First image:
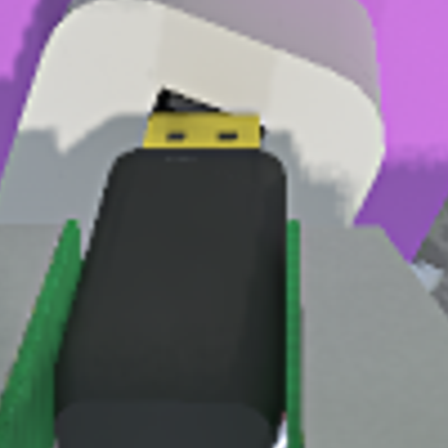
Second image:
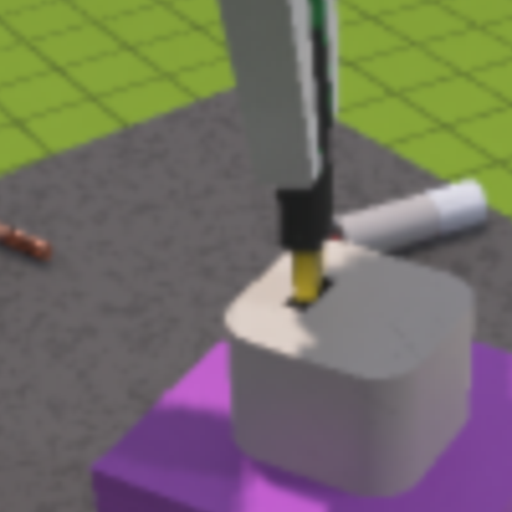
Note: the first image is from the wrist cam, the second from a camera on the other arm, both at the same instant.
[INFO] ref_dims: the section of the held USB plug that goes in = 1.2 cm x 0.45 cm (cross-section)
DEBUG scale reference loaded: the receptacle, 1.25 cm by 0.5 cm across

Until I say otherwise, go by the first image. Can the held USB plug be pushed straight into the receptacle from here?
No. Twist the held USB plug 23 deg clockwise, as seen from its rear end. Then slide it straight in.
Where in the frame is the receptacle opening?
(206, 126)
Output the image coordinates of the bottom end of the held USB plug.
(205, 133)
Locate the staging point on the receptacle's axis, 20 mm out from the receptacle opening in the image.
(187, 220)
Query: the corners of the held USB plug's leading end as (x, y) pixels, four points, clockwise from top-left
(149, 114), (260, 114), (261, 151), (151, 151)
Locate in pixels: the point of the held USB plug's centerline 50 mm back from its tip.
(164, 432)
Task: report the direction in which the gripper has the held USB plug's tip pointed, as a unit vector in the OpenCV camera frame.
[0.00, -0.43, 0.90]
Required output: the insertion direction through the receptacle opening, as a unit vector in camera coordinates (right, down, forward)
[0.03, -0.45, 0.89]
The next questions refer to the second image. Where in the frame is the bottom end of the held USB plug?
(309, 285)
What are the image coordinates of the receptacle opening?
(309, 292)
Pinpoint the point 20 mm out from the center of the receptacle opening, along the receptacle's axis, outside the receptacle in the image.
(308, 205)
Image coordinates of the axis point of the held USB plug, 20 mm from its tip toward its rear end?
(305, 195)
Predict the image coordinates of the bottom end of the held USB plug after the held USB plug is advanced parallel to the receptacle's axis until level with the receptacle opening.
(309, 292)
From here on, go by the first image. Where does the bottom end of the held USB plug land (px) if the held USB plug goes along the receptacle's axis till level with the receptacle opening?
(207, 125)
